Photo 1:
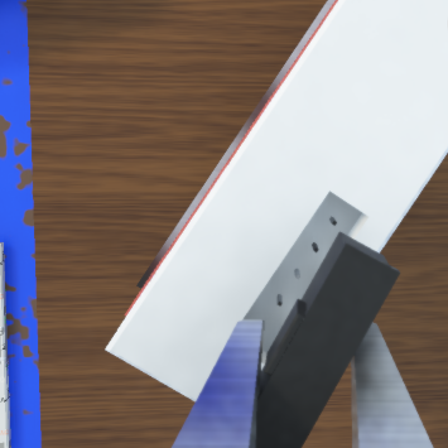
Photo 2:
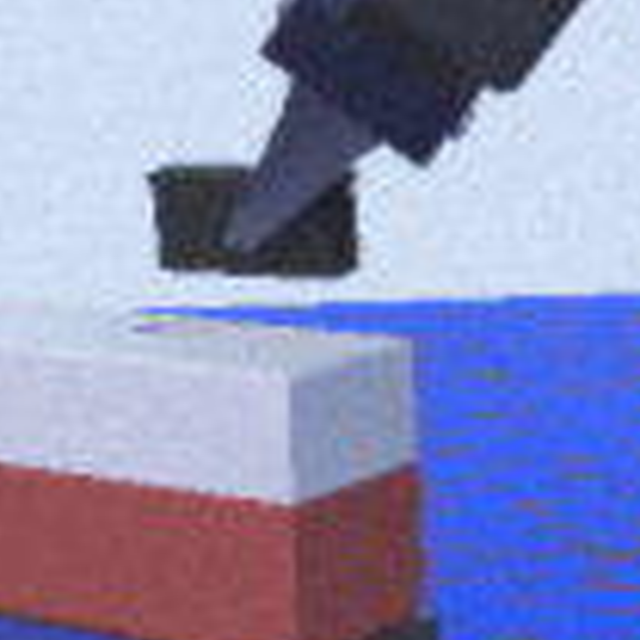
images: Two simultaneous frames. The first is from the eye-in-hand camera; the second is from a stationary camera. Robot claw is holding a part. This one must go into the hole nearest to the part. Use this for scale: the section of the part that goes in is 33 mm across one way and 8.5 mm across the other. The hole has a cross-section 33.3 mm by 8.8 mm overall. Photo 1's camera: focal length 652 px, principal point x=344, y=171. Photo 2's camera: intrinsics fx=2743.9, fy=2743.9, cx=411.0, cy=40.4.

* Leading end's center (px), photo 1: x=313, y=327
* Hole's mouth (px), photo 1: x=298, y=279
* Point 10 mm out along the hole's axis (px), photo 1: x=301, y=295
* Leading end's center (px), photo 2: x=259, y=270
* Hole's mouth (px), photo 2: x=223, y=333
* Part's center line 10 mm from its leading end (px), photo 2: x=253, y=209
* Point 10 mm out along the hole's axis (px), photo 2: x=221, y=271
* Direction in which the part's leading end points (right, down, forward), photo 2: [0.08, 0.99, 0.14]
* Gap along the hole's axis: 10 mm
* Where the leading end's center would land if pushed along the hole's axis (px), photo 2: x=261, y=330
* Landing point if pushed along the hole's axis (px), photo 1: x=309, y=309
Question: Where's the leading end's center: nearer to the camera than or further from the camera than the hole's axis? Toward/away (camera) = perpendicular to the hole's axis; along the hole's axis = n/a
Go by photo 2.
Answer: Further
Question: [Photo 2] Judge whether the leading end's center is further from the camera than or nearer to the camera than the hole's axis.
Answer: Further
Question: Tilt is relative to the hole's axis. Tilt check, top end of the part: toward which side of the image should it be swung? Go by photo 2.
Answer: Right
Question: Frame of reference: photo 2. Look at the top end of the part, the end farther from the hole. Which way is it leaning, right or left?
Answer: Left
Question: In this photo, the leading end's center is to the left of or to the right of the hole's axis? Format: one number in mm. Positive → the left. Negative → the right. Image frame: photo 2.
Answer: -6
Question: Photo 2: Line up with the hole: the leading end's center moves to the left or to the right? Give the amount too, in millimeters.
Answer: Left, 6 mm
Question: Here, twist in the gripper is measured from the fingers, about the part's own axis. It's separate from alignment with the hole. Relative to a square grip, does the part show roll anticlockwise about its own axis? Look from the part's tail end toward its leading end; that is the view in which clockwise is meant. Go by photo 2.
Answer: No
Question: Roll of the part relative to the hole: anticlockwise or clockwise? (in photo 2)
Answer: Anticlockwise
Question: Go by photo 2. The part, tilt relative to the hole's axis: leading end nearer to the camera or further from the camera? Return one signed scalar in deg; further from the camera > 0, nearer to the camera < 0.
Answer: 3
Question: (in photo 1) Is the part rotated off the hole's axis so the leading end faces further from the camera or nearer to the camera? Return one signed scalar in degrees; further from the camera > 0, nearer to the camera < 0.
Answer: 3
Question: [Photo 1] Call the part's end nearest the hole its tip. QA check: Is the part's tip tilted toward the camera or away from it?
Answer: The tip is tilted 3° away from the camera.
